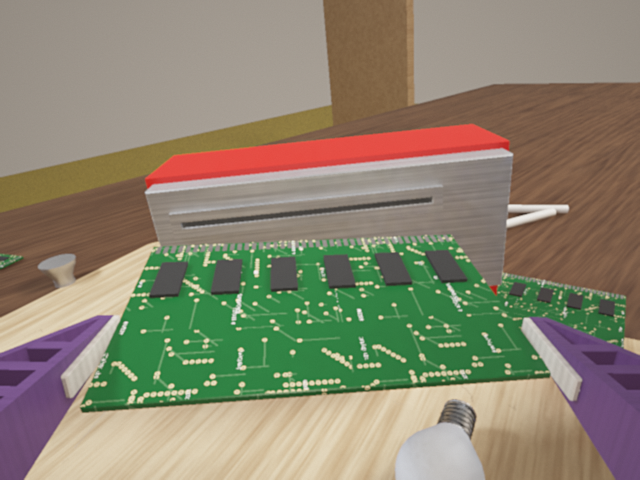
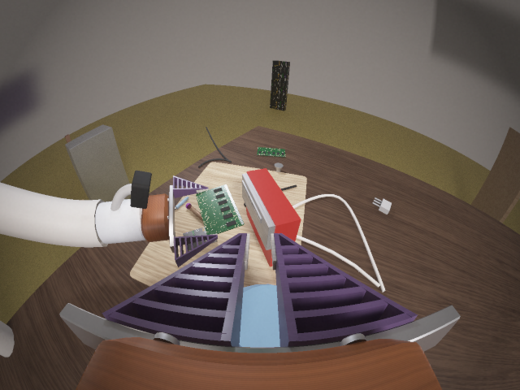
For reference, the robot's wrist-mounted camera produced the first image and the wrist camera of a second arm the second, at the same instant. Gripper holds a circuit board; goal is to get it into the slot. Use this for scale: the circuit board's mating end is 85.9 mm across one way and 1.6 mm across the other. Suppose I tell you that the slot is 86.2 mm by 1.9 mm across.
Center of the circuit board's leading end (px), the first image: [307, 242]
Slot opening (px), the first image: [306, 212]
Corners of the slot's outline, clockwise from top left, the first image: [186, 222], [427, 197], [427, 203], [187, 227]
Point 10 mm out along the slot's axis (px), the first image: [306, 224]
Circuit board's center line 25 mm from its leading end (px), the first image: [314, 296]
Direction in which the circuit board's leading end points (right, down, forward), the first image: [-0.10, -0.50, 0.86]
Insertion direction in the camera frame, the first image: [-0.03, -0.40, 0.91]
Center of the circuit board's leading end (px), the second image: [234, 202]
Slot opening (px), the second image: [250, 199]
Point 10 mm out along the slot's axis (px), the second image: [243, 201]
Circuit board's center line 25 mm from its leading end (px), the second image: [218, 207]
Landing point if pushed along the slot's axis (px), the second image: [250, 199]
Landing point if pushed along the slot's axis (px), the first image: [306, 212]

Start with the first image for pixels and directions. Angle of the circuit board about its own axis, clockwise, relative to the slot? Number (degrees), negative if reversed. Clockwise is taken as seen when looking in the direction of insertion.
6

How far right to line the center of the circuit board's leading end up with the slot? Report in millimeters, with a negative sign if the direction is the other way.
0

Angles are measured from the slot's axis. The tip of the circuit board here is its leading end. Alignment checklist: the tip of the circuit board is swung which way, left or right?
left

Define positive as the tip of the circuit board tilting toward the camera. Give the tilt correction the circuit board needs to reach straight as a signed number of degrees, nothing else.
-6

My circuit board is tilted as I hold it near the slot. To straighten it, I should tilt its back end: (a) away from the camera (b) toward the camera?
b
